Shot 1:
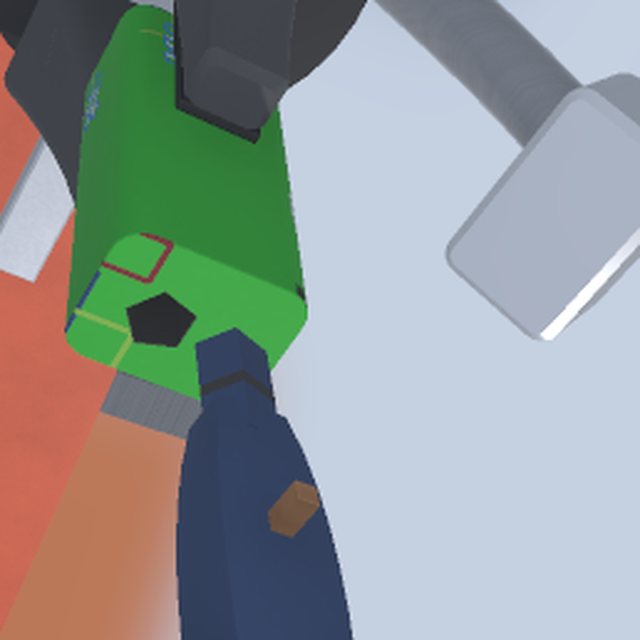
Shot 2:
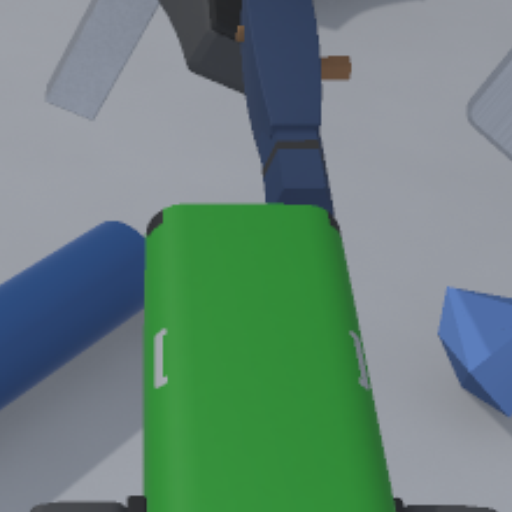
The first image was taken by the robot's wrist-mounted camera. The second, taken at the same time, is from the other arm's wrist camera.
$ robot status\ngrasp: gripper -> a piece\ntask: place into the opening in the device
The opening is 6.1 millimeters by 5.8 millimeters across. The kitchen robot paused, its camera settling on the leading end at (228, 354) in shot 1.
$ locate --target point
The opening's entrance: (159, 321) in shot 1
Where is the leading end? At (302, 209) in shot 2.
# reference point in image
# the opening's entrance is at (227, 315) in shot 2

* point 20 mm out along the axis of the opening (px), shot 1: (159, 483)
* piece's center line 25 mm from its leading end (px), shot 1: (262, 607)
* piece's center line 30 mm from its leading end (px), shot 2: (273, 14)
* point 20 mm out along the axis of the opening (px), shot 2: (215, 166)
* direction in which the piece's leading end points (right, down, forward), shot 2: [0.00, 0.68, -0.73]
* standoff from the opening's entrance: 10.5 mm
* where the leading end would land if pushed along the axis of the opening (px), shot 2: (316, 292)
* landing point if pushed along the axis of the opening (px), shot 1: (223, 276)
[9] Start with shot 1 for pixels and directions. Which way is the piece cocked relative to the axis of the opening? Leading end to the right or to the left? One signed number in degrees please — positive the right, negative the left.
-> -3
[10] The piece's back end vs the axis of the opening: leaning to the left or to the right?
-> right
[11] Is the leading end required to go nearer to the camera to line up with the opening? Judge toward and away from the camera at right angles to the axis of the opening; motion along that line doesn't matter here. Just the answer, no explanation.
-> no
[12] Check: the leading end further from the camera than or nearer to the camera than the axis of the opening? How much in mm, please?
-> nearer, 4.7 mm
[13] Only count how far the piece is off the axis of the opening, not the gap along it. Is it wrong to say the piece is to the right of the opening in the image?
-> No
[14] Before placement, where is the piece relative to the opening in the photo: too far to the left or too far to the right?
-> It's too far to the right.
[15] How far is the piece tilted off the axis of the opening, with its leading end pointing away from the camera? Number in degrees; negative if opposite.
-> -2
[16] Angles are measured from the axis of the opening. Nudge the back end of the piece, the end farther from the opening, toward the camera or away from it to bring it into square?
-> Toward the camera
